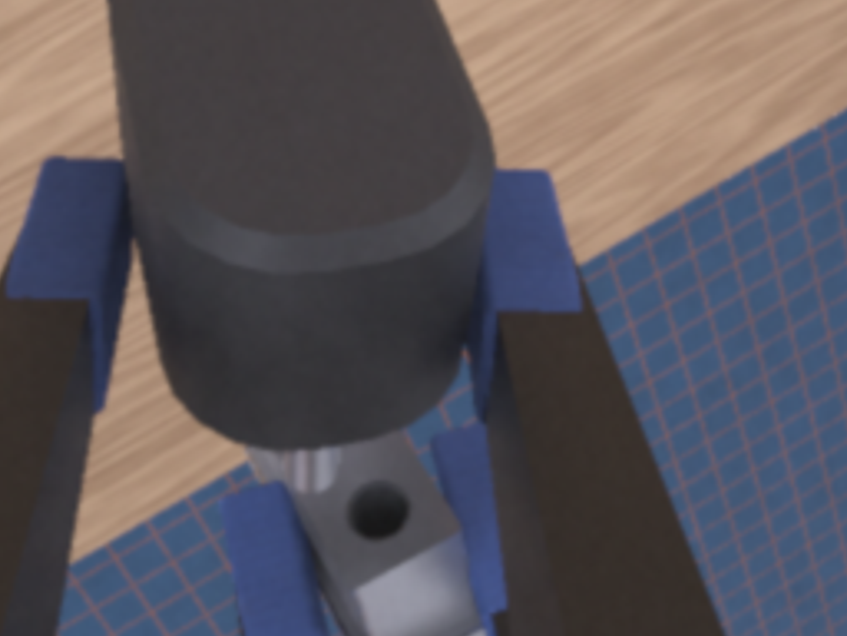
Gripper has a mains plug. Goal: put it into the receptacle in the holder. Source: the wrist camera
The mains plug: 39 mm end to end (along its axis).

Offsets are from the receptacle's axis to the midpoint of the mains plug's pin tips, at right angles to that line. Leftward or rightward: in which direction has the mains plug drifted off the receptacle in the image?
Leftward

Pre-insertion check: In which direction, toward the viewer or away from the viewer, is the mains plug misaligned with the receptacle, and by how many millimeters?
Toward the viewer, 1 mm

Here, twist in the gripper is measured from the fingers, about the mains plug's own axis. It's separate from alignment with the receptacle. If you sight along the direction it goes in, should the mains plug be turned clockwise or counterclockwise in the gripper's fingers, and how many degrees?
Clockwise, 14 degrees

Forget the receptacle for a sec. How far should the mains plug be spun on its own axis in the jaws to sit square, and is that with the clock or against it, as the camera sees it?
14 degrees with the clock

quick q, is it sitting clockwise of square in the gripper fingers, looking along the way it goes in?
no

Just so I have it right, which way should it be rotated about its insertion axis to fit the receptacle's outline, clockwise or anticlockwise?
Anticlockwise

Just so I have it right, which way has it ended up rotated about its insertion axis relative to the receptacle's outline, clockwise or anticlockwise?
Clockwise

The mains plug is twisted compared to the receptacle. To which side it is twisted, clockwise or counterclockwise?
Clockwise

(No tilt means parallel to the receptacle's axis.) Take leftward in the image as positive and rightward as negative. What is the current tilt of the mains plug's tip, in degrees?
12°
